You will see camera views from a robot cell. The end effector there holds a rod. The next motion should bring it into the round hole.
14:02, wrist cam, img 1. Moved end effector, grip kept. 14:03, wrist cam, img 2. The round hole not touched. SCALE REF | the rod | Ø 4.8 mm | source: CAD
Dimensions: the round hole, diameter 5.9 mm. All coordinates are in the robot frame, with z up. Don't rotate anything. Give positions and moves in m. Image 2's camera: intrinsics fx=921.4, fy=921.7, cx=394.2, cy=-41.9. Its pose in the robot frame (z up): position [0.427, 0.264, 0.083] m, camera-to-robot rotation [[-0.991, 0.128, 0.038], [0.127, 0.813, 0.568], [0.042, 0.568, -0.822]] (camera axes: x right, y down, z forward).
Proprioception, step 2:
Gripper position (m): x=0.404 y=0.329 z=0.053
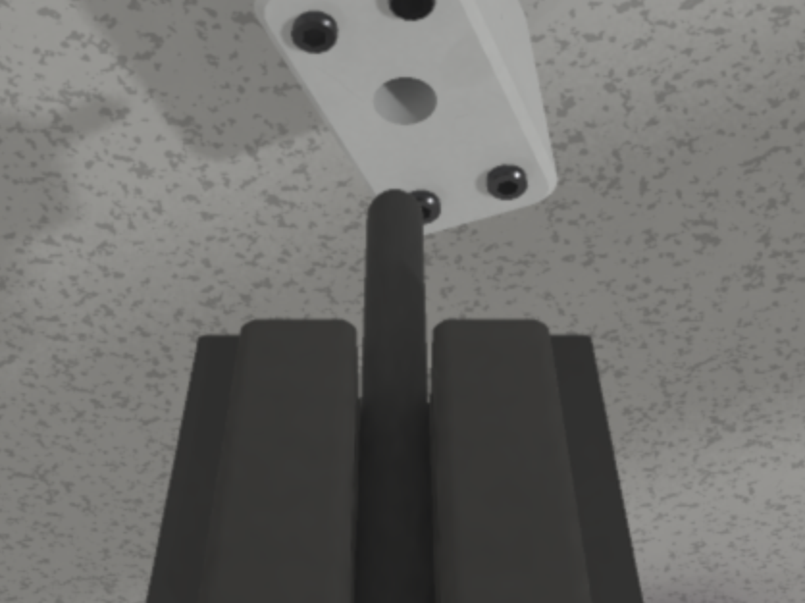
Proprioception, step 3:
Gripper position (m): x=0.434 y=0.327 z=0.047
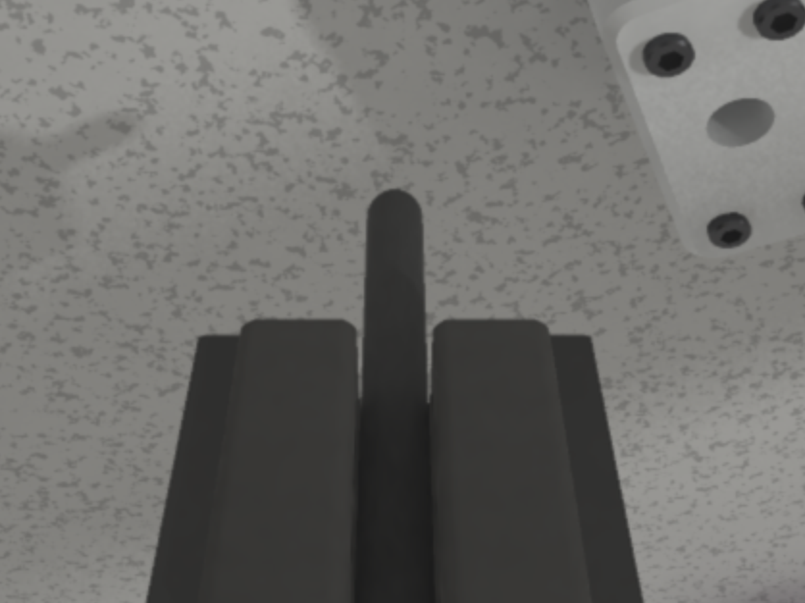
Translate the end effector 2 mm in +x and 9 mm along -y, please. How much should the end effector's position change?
x=0.002 y=-0.009 z=0.000

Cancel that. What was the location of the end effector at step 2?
x=0.404 y=0.329 z=0.053
